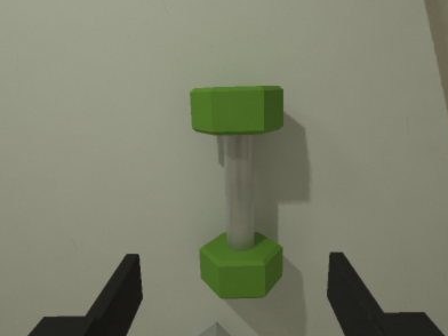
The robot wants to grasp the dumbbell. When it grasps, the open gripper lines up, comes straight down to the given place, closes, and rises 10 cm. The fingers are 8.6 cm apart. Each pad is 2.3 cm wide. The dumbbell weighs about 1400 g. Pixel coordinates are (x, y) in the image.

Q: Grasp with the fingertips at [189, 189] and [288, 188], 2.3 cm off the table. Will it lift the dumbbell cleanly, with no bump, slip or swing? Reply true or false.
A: true
